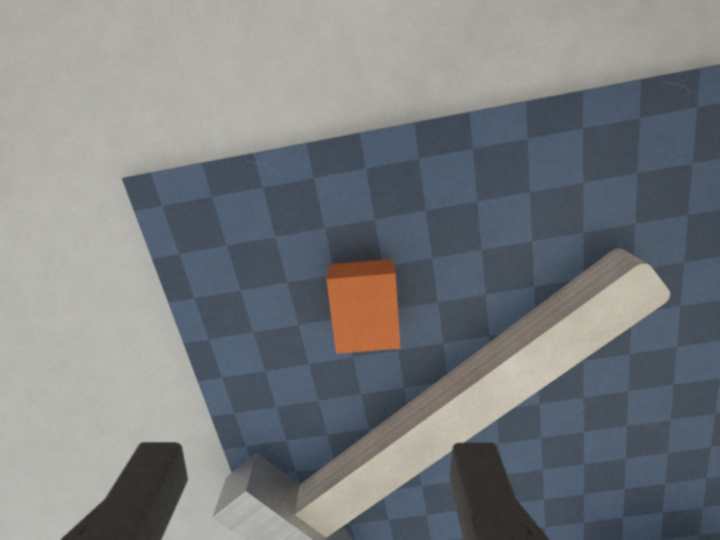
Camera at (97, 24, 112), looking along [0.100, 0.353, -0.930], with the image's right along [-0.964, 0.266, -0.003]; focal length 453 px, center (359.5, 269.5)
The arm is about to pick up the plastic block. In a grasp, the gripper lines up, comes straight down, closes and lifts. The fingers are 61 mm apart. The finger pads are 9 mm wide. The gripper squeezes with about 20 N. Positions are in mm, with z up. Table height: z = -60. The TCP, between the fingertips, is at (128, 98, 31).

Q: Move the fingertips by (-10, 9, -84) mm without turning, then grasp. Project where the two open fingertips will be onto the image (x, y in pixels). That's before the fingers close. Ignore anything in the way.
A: (293, 317) and (442, 317)

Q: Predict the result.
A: It's held firmly, and lifts cleanly.

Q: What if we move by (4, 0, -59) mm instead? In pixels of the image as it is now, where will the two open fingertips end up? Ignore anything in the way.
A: (235, 337) and (407, 337)

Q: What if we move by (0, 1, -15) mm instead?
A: (209, 421) and (440, 421)

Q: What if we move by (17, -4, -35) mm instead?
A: (169, 375) and (370, 375)

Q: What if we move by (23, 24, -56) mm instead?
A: (209, 408) and (374, 408)

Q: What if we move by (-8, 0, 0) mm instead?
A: (217, 455) and (484, 455)

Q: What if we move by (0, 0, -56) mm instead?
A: (244, 337) and (420, 337)
